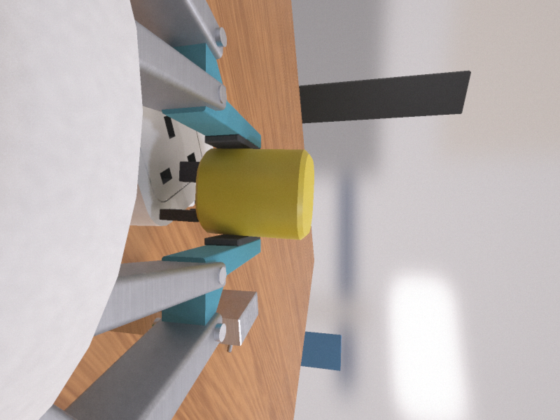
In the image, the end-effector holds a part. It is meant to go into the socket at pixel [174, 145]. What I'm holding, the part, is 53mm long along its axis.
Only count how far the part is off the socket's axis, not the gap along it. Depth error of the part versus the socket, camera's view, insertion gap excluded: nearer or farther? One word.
nearer

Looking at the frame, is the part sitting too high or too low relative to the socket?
Too low

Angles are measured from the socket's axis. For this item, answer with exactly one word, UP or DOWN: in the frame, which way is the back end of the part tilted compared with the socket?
DOWN

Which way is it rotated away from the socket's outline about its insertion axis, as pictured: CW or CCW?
CW

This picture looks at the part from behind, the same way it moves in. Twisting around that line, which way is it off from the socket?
Clockwise.

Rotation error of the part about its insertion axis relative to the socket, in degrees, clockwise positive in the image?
+26
